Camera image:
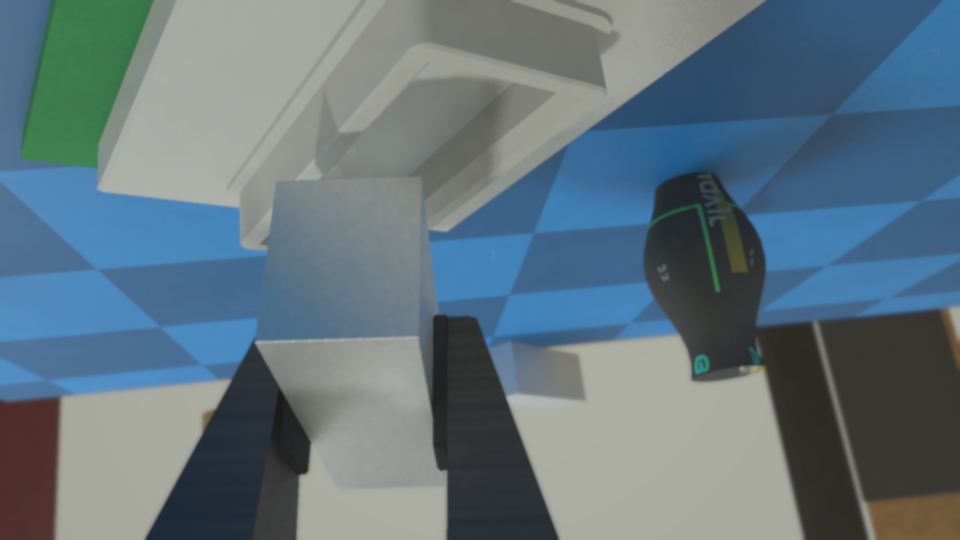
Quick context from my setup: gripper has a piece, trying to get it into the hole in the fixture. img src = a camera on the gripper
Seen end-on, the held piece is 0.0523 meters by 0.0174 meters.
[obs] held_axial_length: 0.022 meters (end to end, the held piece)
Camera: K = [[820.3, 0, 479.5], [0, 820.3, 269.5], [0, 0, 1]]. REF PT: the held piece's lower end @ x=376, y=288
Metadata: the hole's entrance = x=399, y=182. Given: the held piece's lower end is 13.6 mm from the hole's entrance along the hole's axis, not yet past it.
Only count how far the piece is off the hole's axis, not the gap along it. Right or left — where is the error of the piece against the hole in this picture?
Left
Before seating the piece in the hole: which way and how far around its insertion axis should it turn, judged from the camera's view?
clockwise 32.7°
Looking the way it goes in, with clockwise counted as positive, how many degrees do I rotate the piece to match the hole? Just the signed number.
+32.7
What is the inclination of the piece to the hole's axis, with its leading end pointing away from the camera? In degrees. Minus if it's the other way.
12.9
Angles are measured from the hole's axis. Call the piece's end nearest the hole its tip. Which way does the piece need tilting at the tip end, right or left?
Left
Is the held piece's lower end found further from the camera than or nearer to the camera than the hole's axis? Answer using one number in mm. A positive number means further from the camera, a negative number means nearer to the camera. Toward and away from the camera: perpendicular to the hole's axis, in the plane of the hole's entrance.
7
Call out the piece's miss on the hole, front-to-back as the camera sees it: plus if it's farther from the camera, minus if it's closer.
+7 mm
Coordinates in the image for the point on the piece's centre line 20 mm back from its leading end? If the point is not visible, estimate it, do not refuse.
x=370, y=417
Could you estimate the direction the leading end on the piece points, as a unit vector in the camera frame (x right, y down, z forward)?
[-0.02, -0.85, 0.53]
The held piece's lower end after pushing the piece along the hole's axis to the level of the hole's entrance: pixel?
x=369, y=204
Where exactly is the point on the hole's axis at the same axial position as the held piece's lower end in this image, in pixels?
x=407, y=270
